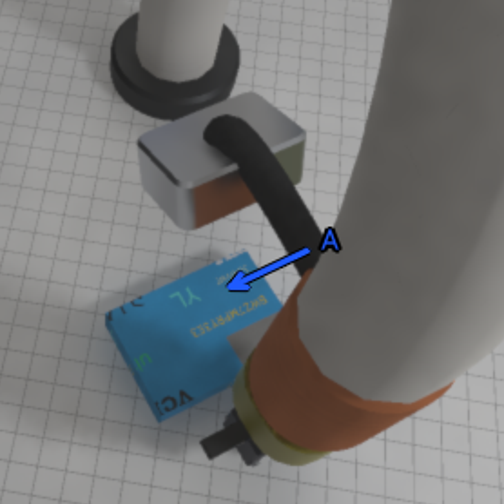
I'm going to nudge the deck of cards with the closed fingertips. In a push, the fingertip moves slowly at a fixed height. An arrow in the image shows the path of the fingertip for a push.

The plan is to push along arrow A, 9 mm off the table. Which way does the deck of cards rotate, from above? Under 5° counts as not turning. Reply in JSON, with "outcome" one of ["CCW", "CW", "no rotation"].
{"outcome": "CCW"}
